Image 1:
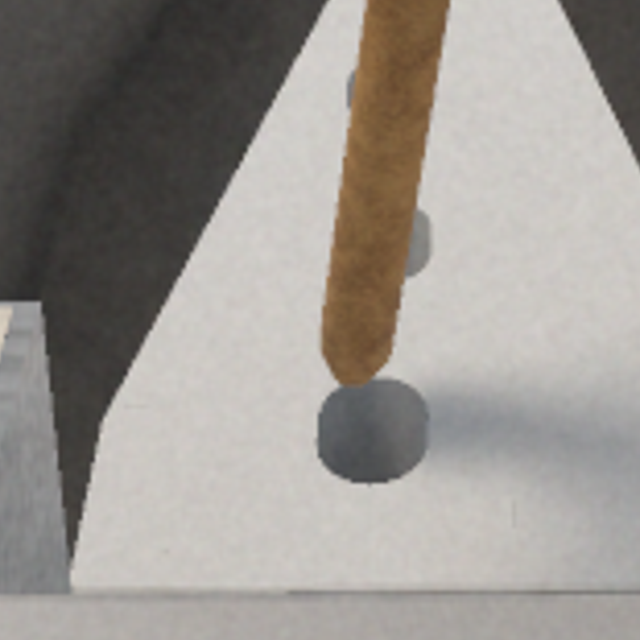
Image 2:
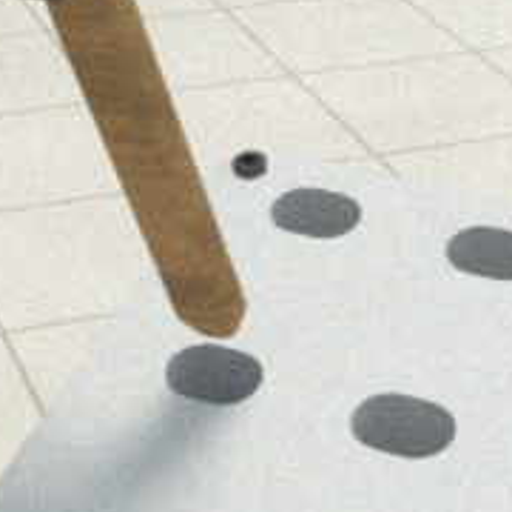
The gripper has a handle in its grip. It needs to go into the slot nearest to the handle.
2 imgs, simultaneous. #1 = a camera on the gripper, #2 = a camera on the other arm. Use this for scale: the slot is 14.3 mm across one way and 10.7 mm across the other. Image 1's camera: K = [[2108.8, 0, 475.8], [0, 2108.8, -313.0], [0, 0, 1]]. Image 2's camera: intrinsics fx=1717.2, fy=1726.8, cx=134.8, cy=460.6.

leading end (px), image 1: (352, 361)
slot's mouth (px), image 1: (372, 428)
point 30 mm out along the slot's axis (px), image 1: (366, 175)
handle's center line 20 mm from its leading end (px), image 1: (375, 208)
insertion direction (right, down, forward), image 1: [0.00, 0.91, 0.41]
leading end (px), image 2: (218, 326)
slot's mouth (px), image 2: (213, 373)
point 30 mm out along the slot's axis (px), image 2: (189, 208)
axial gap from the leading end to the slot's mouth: 8 mm
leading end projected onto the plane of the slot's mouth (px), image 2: (223, 366)
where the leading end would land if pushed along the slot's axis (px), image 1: (354, 423)

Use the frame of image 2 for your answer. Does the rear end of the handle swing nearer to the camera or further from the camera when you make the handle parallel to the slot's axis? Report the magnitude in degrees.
3 degrees further

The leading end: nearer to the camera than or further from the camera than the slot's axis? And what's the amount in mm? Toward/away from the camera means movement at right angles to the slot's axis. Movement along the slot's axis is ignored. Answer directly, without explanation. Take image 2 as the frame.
1 mm further

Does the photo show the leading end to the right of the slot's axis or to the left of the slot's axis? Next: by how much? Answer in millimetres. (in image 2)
2 mm right

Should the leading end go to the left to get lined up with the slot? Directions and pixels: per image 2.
yes

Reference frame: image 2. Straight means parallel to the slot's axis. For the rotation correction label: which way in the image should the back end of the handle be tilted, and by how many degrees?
Right, 10°

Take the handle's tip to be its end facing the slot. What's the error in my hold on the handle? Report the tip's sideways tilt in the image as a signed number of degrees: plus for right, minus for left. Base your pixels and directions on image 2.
10°

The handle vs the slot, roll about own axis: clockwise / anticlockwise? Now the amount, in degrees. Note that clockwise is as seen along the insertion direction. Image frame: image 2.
0 degrees

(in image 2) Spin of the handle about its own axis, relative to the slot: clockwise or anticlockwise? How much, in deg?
0 degrees

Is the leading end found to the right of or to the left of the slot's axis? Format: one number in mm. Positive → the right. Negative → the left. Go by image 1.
-2

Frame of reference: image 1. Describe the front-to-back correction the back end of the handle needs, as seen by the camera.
Leaning away from the camera
